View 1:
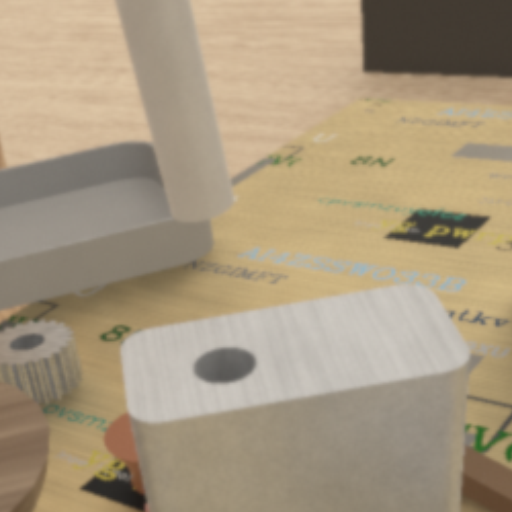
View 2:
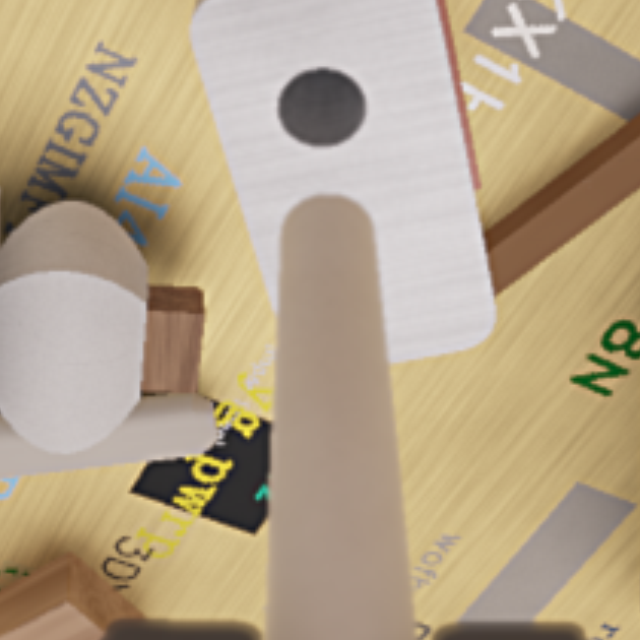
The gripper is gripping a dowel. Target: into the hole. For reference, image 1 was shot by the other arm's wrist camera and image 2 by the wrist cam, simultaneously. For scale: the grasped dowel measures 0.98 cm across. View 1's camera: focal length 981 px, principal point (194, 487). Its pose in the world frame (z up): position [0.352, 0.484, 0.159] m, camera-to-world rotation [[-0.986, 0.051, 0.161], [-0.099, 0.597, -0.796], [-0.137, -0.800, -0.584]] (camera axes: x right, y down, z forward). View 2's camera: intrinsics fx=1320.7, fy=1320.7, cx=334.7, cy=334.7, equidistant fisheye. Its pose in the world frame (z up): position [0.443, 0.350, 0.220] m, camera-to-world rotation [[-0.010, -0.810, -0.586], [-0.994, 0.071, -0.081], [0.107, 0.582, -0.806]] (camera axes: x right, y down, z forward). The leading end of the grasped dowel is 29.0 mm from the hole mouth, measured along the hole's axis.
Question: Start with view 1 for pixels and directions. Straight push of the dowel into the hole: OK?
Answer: Not yet. Swing the dowel's rear end 6 degrees right, pivoting on its tip. Then push it straight in.
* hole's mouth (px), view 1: (224, 365)
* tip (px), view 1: (203, 206)
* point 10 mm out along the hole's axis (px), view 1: (218, 314)
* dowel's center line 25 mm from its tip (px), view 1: (161, 37)
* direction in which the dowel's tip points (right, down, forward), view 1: [0.23, 0.74, 0.63]
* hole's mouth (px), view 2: (322, 108)
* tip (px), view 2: (327, 236)
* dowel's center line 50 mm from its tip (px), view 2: (338, 559)
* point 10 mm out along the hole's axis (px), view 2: (323, 148)
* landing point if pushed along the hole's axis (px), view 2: (323, 106)
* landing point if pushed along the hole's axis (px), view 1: (223, 364)
